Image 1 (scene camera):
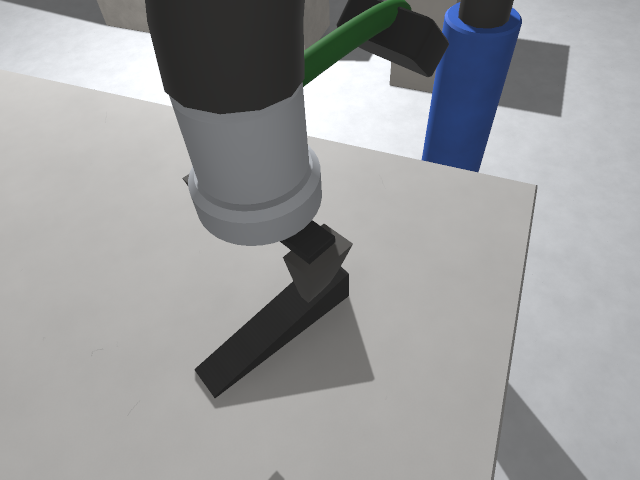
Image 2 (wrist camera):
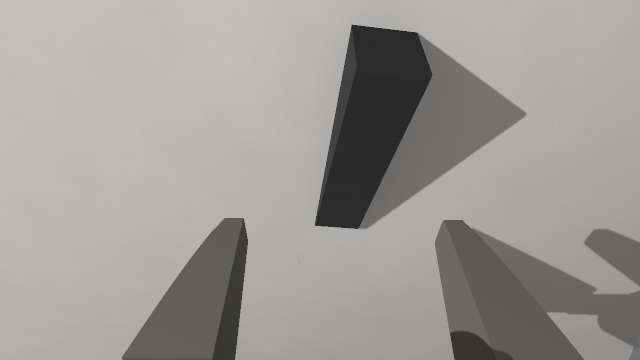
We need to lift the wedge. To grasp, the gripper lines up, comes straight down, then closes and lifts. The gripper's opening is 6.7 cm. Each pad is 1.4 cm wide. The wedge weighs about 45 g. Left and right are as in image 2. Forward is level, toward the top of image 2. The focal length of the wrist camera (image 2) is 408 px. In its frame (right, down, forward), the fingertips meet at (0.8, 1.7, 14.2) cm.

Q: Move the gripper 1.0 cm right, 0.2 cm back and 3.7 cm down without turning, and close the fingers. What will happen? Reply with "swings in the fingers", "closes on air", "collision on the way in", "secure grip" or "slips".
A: closes on air
